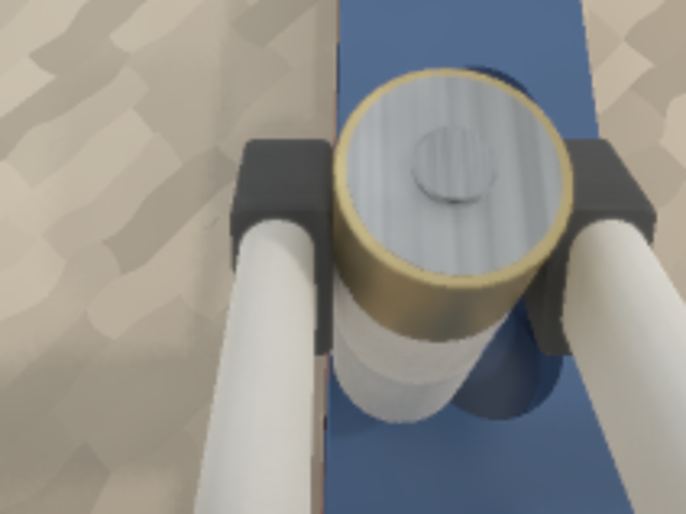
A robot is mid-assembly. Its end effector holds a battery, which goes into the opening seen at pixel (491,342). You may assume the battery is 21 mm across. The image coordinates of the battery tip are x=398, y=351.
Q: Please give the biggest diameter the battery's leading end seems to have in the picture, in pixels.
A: 139

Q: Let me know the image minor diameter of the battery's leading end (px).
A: 131

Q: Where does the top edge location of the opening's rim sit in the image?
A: x=485, y=271

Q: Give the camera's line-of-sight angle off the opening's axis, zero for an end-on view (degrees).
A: 13

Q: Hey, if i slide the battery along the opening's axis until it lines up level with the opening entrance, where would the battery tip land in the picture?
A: x=396, y=359

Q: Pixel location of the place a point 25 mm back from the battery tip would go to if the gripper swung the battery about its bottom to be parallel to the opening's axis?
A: x=407, y=317

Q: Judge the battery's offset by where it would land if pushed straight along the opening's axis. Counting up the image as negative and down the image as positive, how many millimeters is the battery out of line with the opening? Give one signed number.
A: +2.6 mm

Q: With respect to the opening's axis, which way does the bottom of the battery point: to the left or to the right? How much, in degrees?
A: 1° left

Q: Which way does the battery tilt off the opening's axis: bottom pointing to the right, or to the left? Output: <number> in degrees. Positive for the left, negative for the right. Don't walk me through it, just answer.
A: 1

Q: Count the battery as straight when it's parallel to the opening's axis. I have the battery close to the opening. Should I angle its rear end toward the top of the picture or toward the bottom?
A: Bottom

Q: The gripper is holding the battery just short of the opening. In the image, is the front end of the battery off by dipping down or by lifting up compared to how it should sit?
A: down

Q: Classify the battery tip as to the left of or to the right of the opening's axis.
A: left
